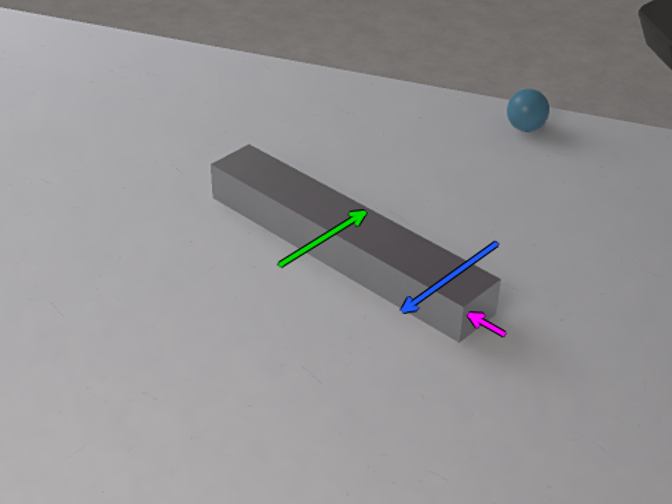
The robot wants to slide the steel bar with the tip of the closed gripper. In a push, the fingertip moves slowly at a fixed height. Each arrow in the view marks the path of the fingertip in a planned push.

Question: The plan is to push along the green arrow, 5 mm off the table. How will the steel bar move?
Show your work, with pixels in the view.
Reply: The push goes from (280, 264) to (363, 213).
In the view, it goes mostly right.
The center of mass is at (345, 235). Projected to the push's height, it's at (345, 247).
The push's line passes above the center of mass.
Pushing right, above the center of mass, turns it clockwise.
Answer: It slides, and turns clockwise by about 30° (seen from above).
